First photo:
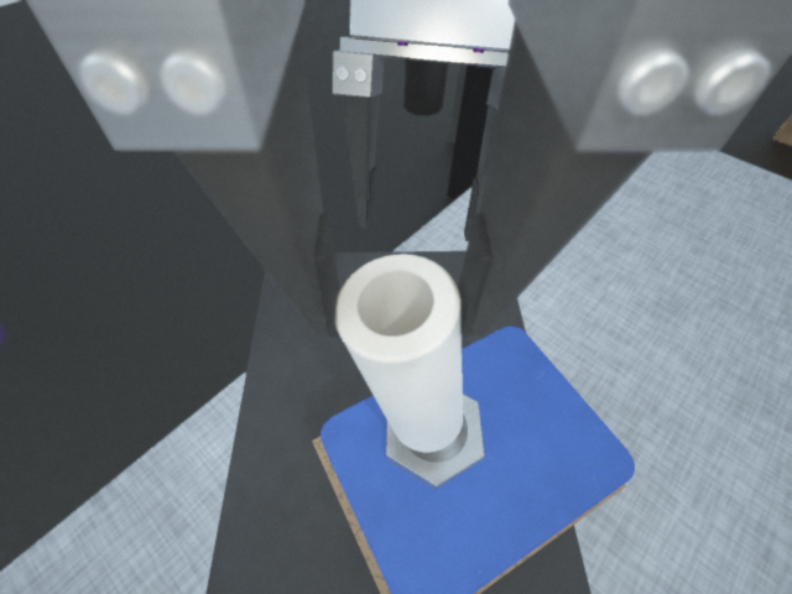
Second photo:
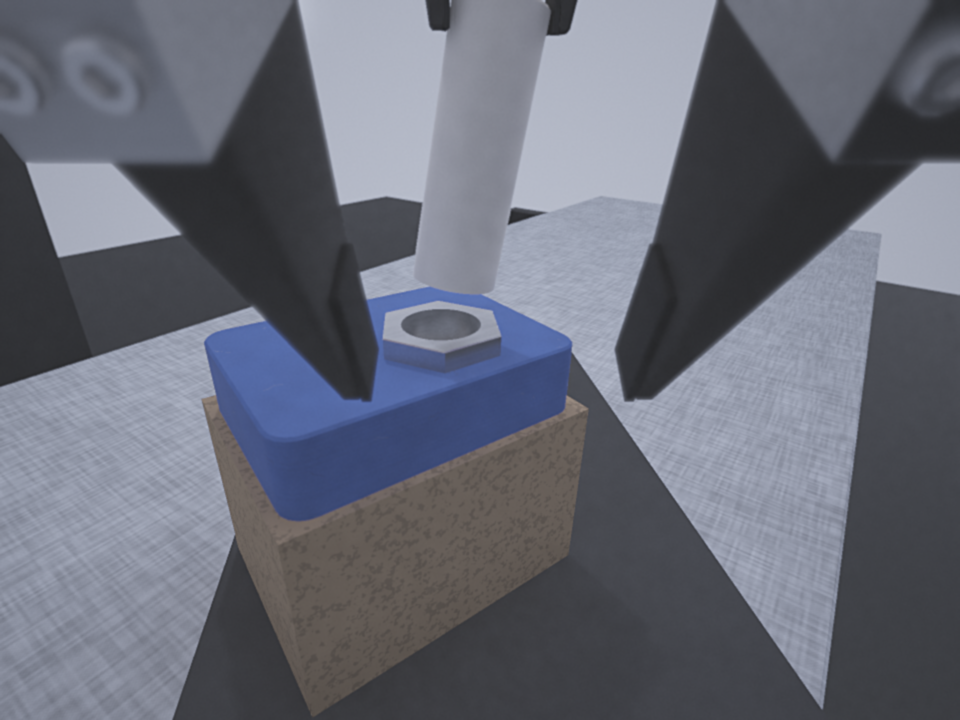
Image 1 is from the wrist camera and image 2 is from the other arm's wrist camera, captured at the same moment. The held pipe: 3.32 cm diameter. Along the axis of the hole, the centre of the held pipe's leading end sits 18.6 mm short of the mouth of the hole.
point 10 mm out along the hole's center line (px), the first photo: (436, 420)
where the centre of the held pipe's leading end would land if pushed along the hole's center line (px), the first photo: (423, 427)
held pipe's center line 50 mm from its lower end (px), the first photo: (414, 372)

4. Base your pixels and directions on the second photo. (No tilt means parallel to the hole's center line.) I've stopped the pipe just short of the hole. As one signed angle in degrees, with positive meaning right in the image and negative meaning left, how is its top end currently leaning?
9°

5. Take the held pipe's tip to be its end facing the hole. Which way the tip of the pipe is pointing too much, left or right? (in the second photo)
It points too much to the left.
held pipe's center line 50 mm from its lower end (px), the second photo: (476, 149)
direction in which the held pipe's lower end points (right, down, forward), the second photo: [-0.18, 0.90, 0.39]
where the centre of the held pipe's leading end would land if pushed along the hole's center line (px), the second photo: (453, 323)
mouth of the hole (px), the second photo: (441, 323)
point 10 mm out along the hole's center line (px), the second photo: (440, 301)
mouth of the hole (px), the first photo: (434, 427)
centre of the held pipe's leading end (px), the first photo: (426, 414)
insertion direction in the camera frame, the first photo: [0.00, 0.57, 0.82]
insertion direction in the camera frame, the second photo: [-0.02, 0.89, 0.45]
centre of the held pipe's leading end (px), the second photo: (453, 280)

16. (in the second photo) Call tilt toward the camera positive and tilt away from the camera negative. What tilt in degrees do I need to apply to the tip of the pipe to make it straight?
-3°
